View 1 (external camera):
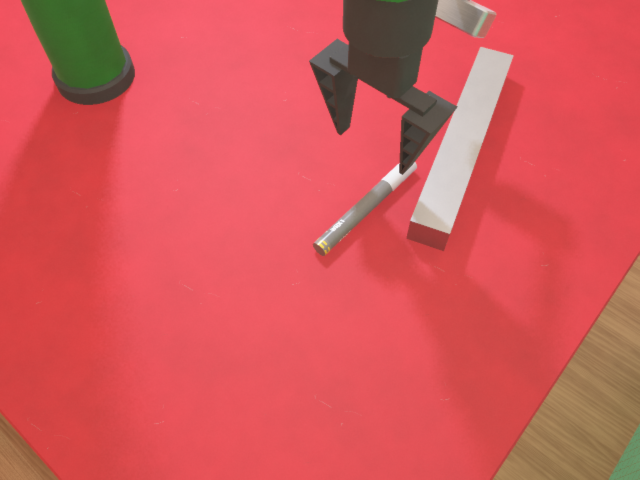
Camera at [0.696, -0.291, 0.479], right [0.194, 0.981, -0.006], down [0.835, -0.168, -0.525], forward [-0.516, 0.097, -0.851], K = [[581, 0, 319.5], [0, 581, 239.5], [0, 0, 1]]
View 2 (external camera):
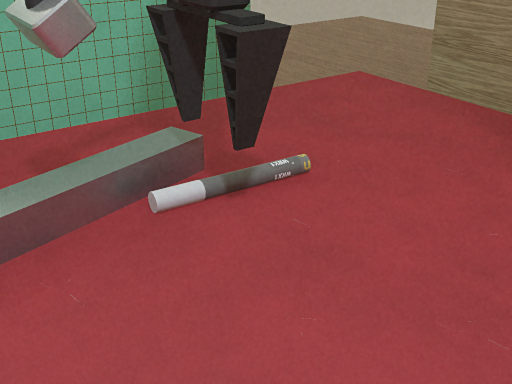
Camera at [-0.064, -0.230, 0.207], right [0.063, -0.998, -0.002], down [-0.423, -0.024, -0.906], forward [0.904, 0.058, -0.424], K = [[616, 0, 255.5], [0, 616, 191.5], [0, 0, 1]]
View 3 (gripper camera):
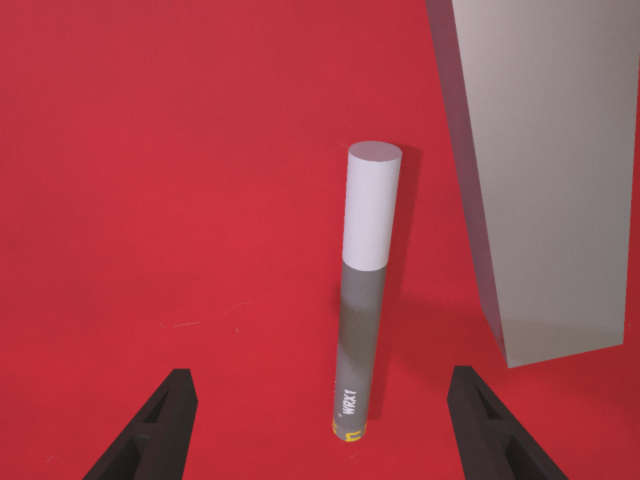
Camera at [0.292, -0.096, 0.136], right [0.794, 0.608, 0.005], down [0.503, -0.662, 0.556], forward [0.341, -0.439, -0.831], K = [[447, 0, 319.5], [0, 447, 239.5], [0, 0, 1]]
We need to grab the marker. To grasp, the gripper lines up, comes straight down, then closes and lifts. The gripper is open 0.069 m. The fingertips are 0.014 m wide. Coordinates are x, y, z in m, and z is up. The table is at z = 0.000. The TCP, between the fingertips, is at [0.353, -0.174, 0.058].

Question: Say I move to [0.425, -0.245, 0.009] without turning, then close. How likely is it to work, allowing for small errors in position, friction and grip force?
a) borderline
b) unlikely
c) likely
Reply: a

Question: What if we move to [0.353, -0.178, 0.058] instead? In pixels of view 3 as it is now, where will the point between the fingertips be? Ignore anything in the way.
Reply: [312, 392]

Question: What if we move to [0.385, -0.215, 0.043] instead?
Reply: [323, 442]

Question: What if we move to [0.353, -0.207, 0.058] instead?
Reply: [255, 441]
